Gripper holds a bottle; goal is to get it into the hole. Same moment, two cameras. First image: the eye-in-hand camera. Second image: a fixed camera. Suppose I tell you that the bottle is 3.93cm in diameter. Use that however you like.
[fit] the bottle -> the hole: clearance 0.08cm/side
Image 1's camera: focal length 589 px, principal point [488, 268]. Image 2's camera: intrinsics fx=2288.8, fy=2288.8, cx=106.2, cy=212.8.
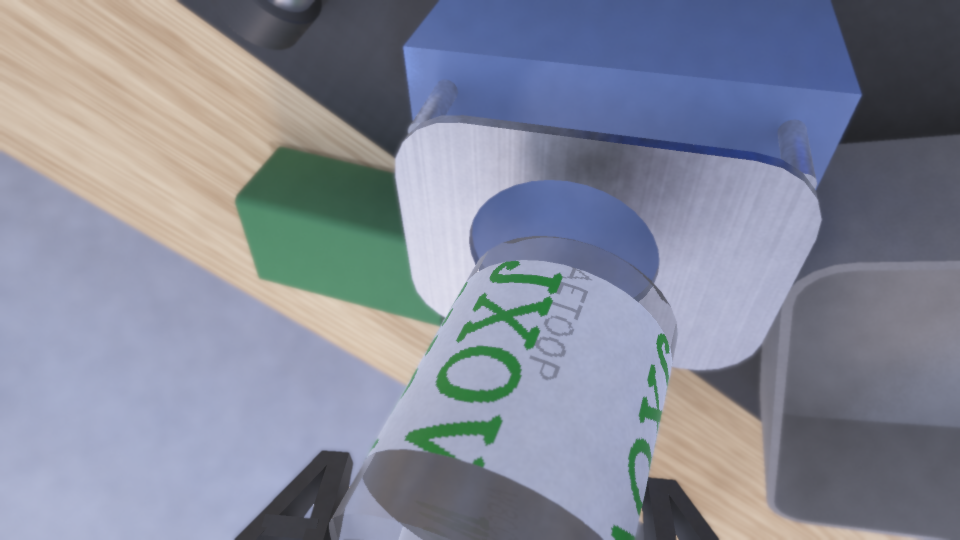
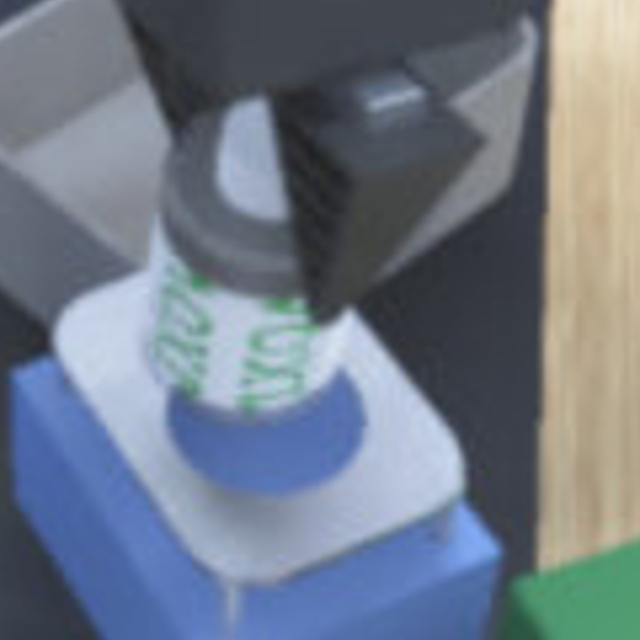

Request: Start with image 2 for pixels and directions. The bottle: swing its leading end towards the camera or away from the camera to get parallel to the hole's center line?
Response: towards

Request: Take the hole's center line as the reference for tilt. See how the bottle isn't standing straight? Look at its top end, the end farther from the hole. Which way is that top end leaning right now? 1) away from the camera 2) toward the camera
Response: 2

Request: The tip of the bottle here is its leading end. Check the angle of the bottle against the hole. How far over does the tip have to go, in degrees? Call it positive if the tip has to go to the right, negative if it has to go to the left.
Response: +4°

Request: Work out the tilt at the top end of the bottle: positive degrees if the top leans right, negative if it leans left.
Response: +4°

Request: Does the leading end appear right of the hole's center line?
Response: no

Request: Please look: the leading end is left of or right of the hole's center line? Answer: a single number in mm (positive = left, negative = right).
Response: 6.6

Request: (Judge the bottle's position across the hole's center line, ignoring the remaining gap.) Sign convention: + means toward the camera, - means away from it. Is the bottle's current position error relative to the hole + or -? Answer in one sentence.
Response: The error is -.

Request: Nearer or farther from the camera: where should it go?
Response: nearer
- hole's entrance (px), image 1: [560, 257]
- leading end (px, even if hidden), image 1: [570, 309]
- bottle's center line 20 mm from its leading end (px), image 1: [537, 397]
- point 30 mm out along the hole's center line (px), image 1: [531, 371]
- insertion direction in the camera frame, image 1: [0.26, -0.70, 0.67]
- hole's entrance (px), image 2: [265, 414]
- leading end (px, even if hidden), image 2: [238, 348]
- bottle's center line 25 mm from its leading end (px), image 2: [252, 272]
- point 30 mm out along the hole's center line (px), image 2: [275, 315]
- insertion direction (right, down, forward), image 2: [-0.01, 0.70, 0.72]
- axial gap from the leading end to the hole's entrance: 18.0 mm
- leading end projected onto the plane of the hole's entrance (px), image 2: [233, 406]
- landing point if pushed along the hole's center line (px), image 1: [584, 245]
